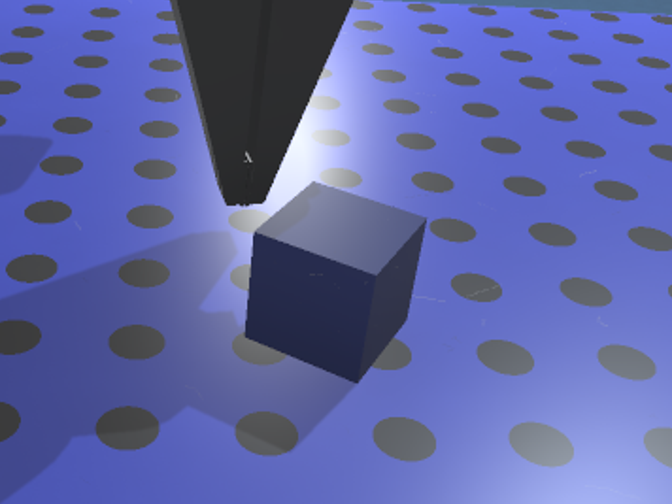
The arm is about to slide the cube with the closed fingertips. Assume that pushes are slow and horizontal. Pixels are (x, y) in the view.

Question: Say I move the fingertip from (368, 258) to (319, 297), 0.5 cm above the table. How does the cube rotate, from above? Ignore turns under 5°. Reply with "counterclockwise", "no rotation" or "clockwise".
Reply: counterclockwise
